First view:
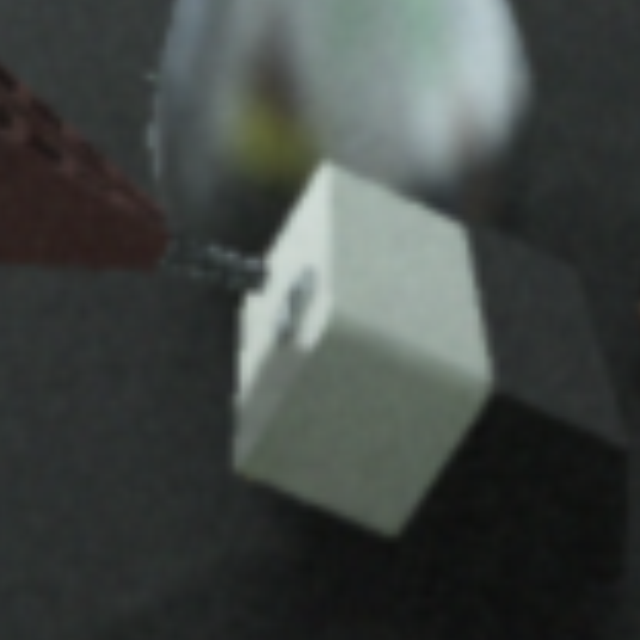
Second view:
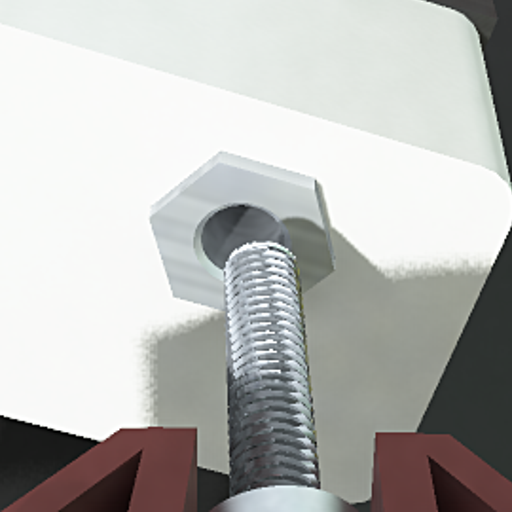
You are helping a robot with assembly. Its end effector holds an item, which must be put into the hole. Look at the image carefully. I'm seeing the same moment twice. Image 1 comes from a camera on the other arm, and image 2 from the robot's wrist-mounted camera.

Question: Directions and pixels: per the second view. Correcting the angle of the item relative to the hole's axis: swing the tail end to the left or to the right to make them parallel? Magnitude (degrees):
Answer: left, 6 degrees
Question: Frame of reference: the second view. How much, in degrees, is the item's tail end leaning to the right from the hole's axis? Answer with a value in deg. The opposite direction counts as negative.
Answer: 6
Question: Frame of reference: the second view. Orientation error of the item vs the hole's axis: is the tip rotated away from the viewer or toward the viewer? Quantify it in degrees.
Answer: toward, 5 degrees
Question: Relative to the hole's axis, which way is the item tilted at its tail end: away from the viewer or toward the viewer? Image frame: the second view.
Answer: away
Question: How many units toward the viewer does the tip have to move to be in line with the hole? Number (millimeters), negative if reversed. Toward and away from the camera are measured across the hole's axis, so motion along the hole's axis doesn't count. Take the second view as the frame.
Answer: -2.8
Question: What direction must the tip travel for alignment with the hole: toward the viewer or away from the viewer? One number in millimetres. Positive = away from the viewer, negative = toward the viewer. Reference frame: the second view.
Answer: 2.8
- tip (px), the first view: (264, 280)
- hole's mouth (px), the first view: (290, 304)
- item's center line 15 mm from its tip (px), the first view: (190, 256)
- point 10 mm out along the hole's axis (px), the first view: (243, 283)
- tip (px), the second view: (261, 268)
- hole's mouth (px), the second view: (242, 244)
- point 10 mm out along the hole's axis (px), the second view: (232, 317)
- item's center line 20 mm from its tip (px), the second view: (274, 467)
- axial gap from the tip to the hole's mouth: 7.1 mm
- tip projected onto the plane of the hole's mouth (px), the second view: (266, 219)
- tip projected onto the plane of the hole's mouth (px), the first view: (297, 295)
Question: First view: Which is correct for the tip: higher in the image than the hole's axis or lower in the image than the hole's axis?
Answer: higher
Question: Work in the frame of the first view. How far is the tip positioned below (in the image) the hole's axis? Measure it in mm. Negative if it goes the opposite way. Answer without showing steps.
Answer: -2.1
